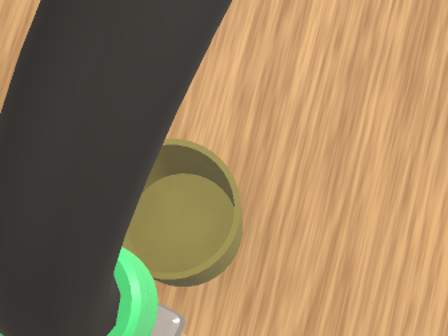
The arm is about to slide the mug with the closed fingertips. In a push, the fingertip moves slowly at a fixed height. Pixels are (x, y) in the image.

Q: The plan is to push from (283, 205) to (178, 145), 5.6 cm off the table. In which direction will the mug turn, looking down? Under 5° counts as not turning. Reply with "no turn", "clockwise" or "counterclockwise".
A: counterclockwise
